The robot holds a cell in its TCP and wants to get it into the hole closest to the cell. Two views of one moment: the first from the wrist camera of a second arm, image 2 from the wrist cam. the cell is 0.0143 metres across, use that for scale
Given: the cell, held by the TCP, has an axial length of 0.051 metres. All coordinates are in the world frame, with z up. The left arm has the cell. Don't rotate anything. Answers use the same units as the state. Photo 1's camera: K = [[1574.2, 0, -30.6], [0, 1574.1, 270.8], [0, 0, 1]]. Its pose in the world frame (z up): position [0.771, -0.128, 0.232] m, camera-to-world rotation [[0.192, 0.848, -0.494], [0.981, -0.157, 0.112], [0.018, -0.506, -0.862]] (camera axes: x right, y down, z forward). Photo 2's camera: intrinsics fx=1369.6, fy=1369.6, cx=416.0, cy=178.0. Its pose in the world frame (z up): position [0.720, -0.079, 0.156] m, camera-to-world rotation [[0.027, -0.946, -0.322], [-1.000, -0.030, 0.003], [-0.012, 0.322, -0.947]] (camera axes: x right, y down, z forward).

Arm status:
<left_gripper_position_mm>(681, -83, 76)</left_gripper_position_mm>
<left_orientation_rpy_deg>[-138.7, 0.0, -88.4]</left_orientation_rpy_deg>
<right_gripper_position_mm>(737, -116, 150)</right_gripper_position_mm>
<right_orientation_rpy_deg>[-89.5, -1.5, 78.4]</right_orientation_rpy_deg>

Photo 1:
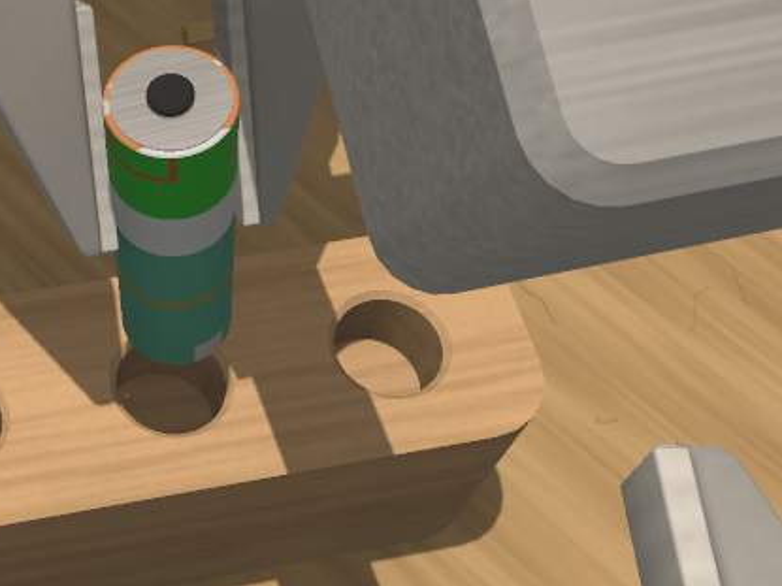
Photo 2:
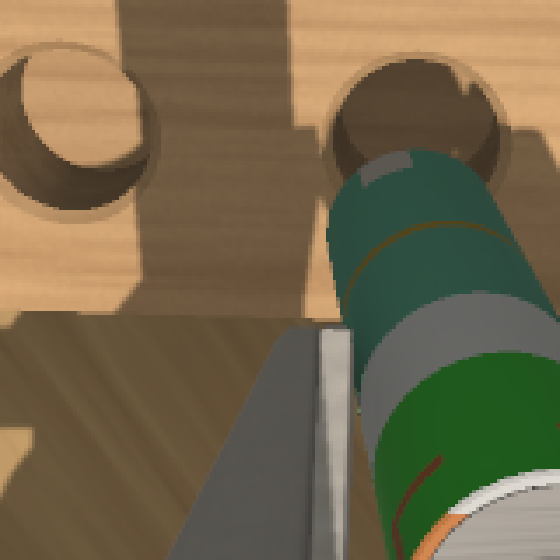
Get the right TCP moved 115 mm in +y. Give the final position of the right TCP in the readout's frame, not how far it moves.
(737, -1, 150)
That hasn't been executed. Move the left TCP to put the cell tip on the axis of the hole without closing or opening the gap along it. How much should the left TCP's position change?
(4, 0, 0)
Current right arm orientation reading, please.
[-89.5, -1.5, 78.4]
